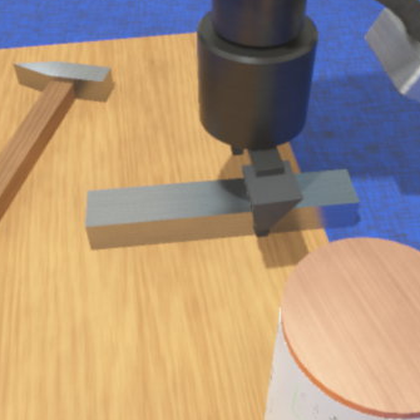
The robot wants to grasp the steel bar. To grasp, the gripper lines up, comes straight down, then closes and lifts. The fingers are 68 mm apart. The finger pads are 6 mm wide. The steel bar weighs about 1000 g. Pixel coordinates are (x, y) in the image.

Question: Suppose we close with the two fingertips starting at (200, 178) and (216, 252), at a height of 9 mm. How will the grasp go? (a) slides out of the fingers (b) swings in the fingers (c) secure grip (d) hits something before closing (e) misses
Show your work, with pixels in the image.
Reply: Way in: clear.
The fingers overlap it by 15 mm from their tips.
Width at the pads: 31 mm
Once gripped, the pads press on it head-on.
Weight: about 1000 g
Center of mass: (222, 208), 10 mm horizontally from the middle of where it's gripped
The pads can hold that.
Answer: c
